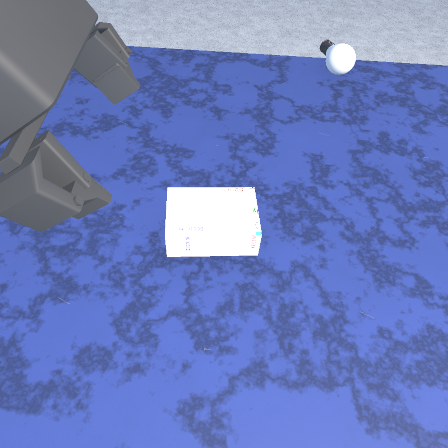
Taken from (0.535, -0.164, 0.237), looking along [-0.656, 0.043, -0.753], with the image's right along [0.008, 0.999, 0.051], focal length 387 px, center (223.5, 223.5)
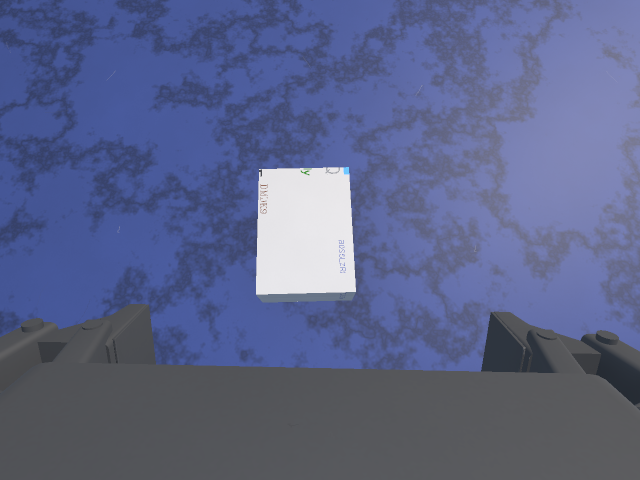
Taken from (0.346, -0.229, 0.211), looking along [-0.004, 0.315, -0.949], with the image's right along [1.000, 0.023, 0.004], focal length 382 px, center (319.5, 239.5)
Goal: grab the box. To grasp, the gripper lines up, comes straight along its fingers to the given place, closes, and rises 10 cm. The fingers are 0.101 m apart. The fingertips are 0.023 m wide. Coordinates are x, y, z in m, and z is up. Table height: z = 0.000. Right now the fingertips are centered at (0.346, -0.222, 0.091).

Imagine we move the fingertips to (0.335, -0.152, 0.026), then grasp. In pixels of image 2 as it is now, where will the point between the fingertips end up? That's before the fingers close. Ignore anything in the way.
(301, 212)

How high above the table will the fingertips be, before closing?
0.026 m

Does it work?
Yes.

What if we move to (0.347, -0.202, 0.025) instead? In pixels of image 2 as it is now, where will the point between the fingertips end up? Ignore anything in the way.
(323, 309)

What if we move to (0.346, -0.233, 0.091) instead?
(318, 380)

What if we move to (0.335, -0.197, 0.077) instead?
(290, 272)

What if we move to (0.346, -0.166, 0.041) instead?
(321, 226)

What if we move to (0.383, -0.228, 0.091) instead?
(444, 366)

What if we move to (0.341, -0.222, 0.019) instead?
(309, 350)

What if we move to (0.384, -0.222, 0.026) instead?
(402, 352)

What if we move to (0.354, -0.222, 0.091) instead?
(345, 342)
